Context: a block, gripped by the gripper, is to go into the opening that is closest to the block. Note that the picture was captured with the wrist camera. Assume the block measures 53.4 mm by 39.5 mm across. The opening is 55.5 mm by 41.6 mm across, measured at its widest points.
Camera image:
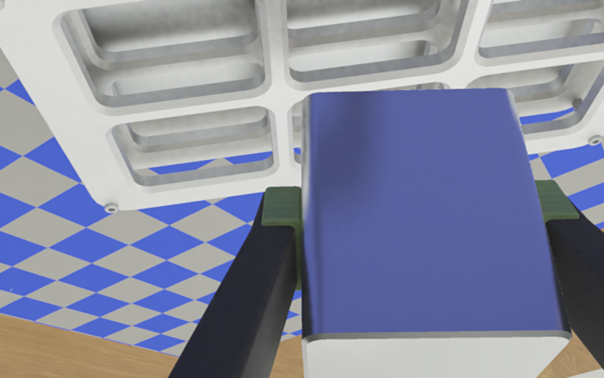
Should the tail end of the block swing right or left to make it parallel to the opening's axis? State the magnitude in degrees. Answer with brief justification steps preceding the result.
Leading end at (399, 137)
50 mm back along its center line: (418, 307)
If it were straight, that would be at (448, 309)
The difference has a component of 27.6 px left
At about 4.35 px/mm, that's 27.6 / 4.35 = 6.3 mm
Its tail end leans asin(6.3 / 50) = 7° that way, so its leading end points right
So: 7 deg right
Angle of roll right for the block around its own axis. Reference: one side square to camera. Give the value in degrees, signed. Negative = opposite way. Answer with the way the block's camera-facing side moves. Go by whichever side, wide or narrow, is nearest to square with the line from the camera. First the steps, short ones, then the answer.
Across its leading end, its midline runs from (306, 139) to (494, 135)
Square to the camera, that would run from (307, 149) to (497, 125)
So it's rolled about 10° right
So: 10
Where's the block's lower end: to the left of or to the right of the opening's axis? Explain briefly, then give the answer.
Leading end at (399, 137), opening at (378, 32)
Gap along the axis ≈ 40.5 mm
Pushed straight in, it lands at (369, 31)
Its miss has a component of 8.1 px left
Scale that way ≈ 3.34 px/mm
Offset = 8.1 / 3.34 = 2.4 mm
So: Left
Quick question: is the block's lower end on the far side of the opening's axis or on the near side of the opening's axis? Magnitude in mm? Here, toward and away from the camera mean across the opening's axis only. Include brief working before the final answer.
Leading end at (399, 137), opening at (378, 32)
Gap along the axis ≈ 40.5 mm
Pushed straight in, it lands at (369, 31)
Its miss has a component of 4.1 px to the near side
Scale that way ≈ 2.31 px/mm
Offset = 4.1 / 2.31 = 1.8 mm
So: 1.8 mm to the near side
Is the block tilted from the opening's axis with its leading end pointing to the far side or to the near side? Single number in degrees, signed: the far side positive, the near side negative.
5
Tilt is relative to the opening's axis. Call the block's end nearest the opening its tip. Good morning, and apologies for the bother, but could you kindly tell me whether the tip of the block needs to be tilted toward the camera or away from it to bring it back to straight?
Toward
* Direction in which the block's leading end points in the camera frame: [0.00, -0.85, 0.53]
